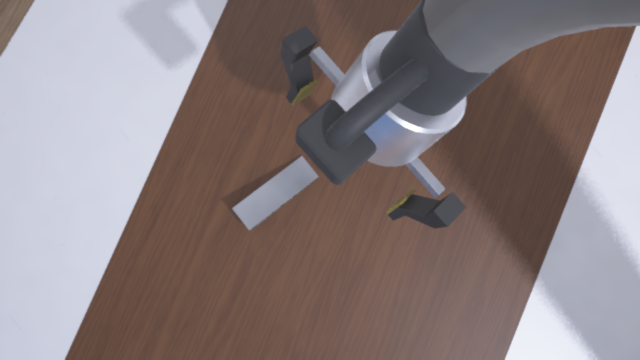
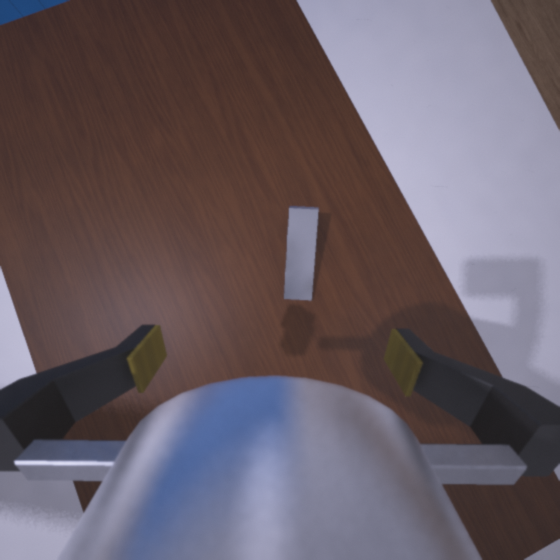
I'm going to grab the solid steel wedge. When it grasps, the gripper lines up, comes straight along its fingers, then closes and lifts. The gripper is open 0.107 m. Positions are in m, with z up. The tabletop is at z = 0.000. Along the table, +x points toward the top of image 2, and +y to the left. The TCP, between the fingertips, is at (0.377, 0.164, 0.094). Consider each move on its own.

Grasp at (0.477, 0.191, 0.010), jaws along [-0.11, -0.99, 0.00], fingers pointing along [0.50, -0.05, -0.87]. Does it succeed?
No

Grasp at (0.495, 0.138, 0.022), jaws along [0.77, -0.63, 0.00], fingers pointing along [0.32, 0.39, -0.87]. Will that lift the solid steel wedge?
No.

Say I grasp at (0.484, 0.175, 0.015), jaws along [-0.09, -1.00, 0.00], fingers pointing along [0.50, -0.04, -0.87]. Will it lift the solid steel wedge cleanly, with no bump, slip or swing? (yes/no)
no

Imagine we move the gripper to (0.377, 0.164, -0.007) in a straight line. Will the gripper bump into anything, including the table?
Yes

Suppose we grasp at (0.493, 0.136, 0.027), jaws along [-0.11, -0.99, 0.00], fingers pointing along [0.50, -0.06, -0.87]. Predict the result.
The fingers miss it, and close on air.
